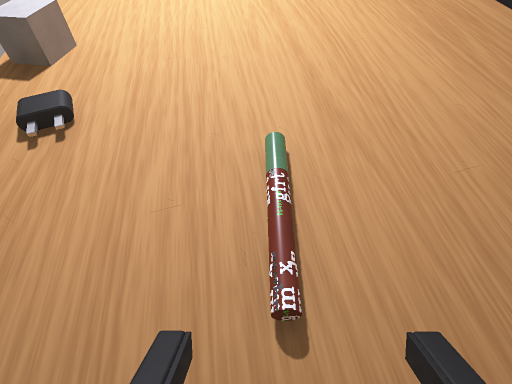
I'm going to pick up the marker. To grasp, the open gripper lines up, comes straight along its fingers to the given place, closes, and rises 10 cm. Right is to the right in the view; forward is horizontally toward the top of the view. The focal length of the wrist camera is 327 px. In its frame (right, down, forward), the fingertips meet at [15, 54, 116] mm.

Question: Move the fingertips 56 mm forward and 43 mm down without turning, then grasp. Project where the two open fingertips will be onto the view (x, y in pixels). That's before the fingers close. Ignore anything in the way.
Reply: [217, 263] and [351, 263]

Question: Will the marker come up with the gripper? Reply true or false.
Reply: true

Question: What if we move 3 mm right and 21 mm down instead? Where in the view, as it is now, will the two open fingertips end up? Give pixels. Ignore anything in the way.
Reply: [209, 360] and [397, 361]

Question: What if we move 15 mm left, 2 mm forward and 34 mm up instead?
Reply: [118, 300] and [385, 300]
